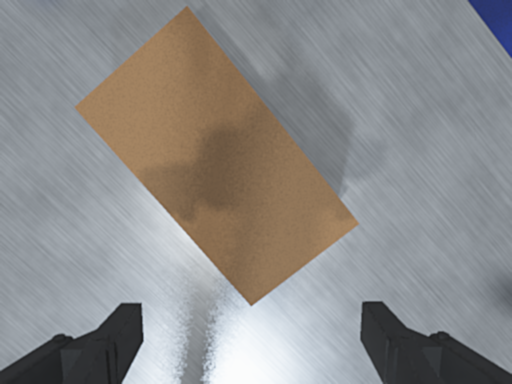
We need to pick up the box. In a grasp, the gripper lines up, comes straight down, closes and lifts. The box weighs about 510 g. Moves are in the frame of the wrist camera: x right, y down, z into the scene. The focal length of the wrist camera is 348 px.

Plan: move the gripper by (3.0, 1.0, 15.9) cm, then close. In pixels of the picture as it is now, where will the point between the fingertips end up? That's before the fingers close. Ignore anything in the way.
(285, 269)

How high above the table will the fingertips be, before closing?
4.9 cm

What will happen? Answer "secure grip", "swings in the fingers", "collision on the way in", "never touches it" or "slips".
collision on the way in

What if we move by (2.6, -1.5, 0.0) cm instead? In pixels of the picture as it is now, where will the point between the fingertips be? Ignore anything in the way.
(304, 289)

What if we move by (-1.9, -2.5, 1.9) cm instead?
(217, 261)
